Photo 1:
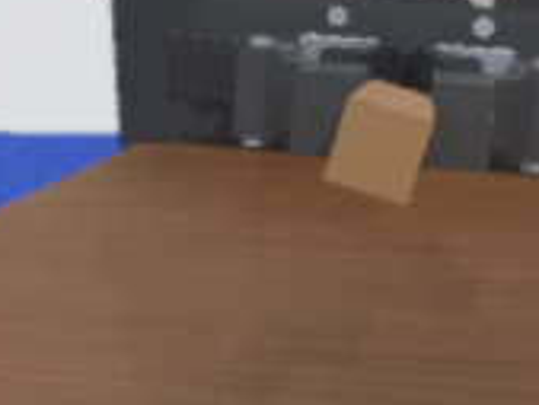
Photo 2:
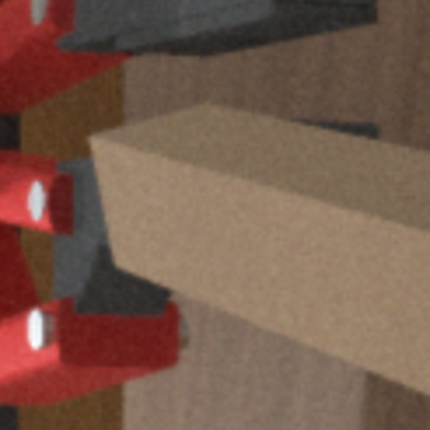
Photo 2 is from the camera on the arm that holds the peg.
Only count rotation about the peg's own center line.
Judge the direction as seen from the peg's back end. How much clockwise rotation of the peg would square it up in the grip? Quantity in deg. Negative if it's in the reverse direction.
+12

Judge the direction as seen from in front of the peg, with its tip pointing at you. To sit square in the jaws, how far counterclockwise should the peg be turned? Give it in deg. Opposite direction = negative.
+12

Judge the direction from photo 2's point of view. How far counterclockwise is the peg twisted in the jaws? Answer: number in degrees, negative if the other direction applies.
+12

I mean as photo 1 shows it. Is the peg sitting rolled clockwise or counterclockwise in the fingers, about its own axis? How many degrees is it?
Clockwise, 12°
